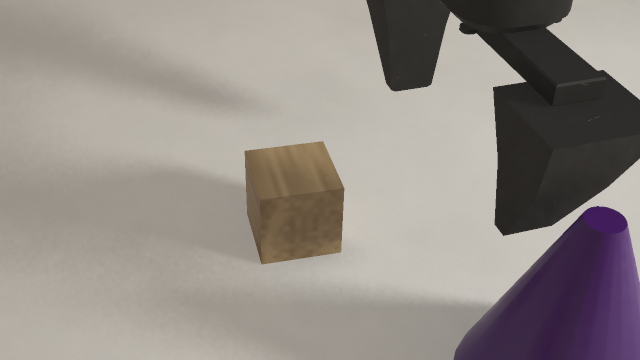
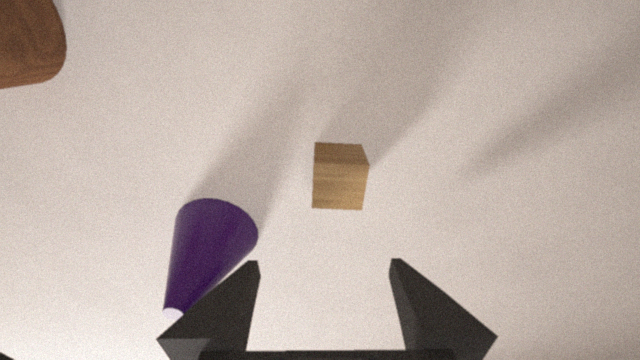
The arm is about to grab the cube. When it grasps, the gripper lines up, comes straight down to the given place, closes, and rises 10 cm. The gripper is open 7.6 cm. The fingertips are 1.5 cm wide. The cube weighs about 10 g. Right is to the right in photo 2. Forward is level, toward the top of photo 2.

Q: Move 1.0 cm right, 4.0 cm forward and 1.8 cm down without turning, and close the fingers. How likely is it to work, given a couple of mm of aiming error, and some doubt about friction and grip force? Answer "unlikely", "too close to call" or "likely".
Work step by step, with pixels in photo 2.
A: Open fingertips: (274, 194) and (409, 192)
Their height above the table: 1.1 cm
Way in: clear.
The fingers overlap it by 1.5 cm from their tips.
Width at the pads: 2.5 cm
Once gripped, the pads press on it head-on.
Weight: about 10 g
Center of mass: (337, 175), 1.1 cm horizontally from the middle of where it's gripped
The pads can hold that.
Answer: likely
